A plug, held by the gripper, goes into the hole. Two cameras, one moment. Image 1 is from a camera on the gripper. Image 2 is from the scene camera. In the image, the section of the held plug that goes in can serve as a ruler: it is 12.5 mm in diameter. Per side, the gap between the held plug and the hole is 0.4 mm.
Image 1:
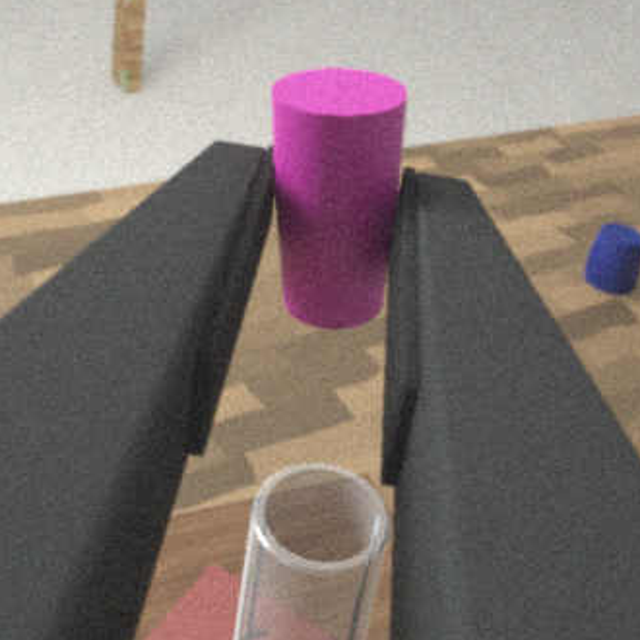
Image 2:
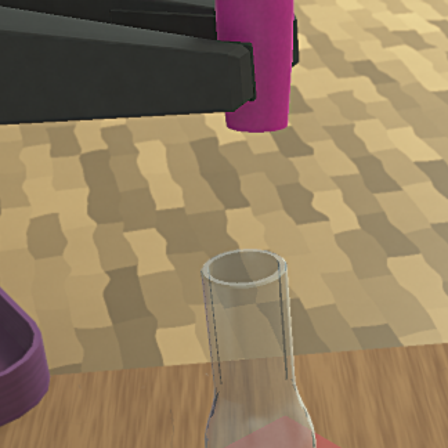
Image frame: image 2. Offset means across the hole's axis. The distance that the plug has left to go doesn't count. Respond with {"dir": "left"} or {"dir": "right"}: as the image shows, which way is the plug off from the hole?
{"dir": "right"}

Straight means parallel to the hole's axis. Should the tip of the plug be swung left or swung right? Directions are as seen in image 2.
It should be swung right.

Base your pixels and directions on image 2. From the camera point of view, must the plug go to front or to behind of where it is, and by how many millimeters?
To front, 0.8 mm

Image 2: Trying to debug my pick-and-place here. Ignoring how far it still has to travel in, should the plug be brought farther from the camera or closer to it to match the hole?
Closer

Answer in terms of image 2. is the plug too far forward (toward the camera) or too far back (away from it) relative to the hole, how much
too far back, 0.8 mm

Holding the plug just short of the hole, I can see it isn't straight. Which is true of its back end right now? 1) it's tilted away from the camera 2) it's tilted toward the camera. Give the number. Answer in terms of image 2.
1

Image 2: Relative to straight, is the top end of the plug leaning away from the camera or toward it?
It leans 6 degrees away from the camera.
